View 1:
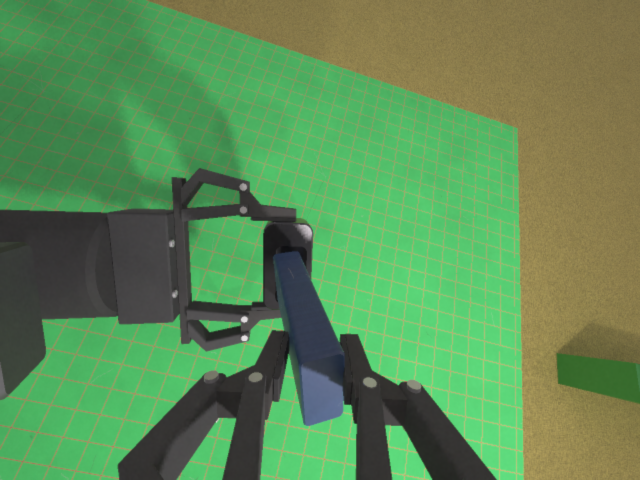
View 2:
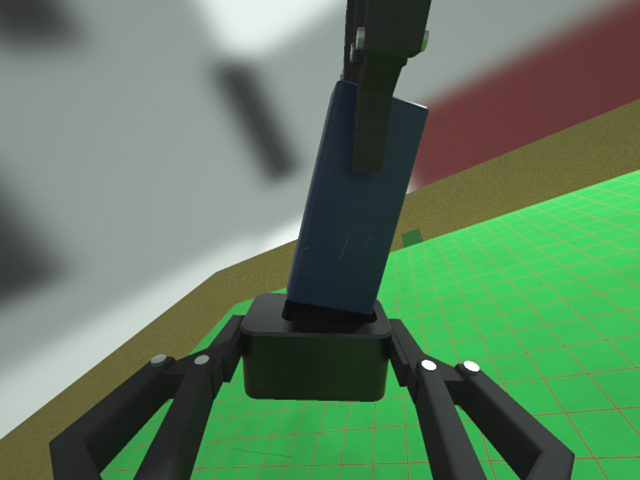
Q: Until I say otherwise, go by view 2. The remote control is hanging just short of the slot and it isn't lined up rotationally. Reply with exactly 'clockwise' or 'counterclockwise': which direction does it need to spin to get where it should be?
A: clockwise

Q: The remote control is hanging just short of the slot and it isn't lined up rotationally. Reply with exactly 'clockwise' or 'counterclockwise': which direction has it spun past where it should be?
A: counterclockwise

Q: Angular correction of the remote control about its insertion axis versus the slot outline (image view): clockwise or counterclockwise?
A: clockwise

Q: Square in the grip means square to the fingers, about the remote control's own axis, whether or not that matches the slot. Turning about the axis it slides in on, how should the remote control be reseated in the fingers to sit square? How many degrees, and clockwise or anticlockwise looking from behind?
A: 4 degrees clockwise

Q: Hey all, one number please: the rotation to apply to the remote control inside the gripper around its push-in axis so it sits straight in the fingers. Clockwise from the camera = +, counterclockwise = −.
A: 4°

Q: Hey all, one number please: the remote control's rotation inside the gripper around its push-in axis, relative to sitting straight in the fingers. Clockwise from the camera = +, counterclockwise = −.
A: -4°

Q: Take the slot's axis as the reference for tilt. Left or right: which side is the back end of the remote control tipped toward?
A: Right

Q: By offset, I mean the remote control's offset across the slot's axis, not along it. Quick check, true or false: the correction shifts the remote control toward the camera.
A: False

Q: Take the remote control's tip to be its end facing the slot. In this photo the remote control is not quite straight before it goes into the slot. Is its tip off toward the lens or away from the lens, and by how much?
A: Toward the lens, 9°

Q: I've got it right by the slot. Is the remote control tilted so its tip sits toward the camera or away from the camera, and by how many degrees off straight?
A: Tip toward the camera, 9°

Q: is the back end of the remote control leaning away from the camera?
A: yes
